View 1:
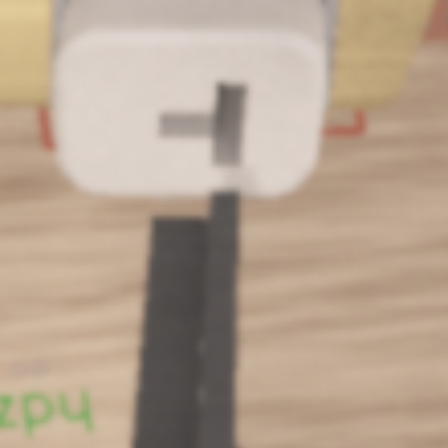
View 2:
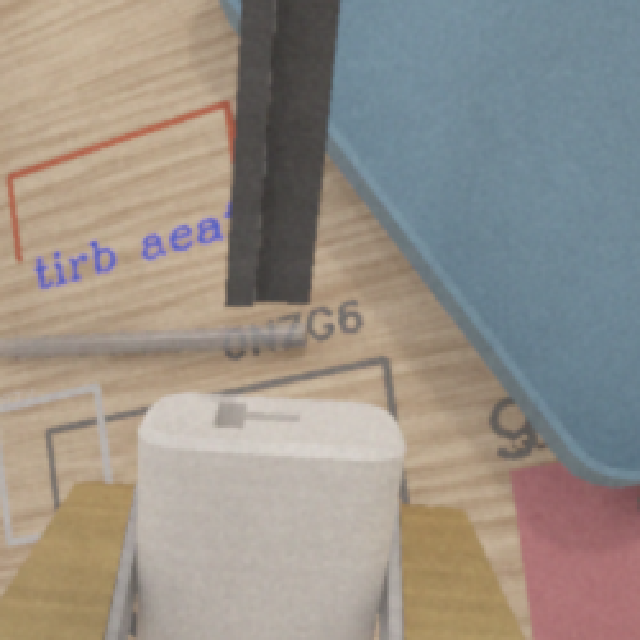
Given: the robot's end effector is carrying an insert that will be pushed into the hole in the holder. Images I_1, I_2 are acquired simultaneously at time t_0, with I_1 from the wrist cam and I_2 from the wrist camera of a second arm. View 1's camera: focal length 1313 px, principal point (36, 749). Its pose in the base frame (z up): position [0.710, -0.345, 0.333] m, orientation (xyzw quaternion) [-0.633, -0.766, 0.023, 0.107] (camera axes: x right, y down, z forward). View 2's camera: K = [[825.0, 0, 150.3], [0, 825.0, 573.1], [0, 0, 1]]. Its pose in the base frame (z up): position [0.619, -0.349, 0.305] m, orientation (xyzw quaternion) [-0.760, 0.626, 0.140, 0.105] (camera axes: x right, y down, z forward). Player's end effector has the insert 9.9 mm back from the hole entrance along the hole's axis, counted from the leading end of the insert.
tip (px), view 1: (193, 228)
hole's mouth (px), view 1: (201, 125)
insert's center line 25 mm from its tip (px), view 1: (183, 410)
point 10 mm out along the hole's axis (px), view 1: (198, 185)
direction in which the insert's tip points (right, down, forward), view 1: [0.10, -0.80, 0.59]
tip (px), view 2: (268, 300)
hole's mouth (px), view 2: (257, 416)
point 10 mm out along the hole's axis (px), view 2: (265, 308)
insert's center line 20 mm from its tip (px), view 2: (288, 50)
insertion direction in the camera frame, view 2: [-0.01, 0.88, 0.47]
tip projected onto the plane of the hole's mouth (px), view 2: (260, 404)
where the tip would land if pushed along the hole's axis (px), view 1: (197, 168)

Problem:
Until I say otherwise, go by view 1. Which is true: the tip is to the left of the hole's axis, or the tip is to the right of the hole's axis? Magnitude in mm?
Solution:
0 mm

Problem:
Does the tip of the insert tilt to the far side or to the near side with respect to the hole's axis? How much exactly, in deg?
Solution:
0°

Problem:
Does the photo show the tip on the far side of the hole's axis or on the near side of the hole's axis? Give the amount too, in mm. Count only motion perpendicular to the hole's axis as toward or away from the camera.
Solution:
far side, 4 mm

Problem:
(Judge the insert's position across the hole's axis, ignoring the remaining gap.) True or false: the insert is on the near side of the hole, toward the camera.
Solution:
False

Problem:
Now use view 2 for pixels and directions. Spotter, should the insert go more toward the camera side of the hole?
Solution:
Yes

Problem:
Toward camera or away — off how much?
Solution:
4 mm away from the camera.
